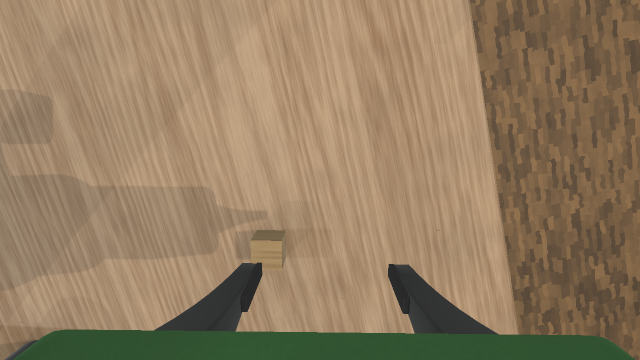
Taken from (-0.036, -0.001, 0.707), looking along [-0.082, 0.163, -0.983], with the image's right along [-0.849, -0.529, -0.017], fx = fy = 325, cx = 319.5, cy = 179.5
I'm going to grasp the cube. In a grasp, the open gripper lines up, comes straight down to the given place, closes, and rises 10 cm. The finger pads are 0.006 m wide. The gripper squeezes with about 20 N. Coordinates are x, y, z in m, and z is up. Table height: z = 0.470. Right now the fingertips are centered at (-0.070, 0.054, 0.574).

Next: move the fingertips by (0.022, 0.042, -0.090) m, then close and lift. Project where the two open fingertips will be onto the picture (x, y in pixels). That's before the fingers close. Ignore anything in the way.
(231, 242) and (306, 243)

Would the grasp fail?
No
